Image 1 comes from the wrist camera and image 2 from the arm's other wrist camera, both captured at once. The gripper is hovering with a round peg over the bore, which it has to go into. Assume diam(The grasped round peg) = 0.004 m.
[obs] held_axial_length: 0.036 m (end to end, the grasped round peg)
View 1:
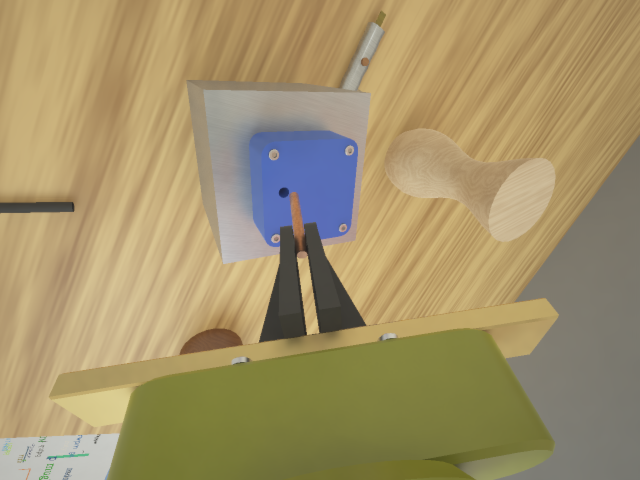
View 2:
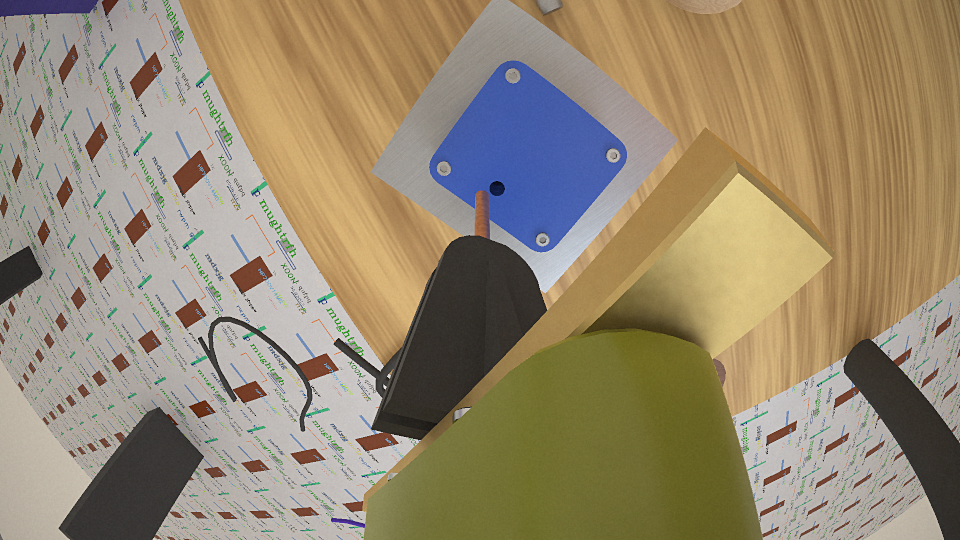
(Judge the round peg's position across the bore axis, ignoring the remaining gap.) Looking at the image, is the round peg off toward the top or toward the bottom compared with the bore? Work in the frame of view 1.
It's off toward the top of the image.

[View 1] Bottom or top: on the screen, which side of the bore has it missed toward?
top

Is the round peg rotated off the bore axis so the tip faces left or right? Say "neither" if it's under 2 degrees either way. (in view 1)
right

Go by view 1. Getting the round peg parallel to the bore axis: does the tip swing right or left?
left

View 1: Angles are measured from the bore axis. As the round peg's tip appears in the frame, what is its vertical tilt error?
Tip tilted up

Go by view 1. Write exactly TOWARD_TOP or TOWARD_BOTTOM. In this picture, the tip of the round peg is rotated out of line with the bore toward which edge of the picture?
TOWARD_TOP
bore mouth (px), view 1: [283, 192]
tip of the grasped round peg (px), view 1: [293, 195]
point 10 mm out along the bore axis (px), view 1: [291, 199]
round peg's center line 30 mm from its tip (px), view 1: [300, 243]
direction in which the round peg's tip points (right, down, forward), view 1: [-0.14, -0.67, 0.73]
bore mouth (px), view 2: [497, 188]
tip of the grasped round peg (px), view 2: [482, 195]
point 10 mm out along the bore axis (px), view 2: [496, 195]
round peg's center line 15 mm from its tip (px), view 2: [482, 227]
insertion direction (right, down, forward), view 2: [0.05, -0.42, 0.90]
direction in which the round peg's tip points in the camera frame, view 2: [0.00, -0.71, 0.70]
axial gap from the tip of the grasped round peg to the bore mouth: 16 mm
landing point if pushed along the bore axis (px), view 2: [484, 183]
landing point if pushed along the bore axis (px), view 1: [281, 183]
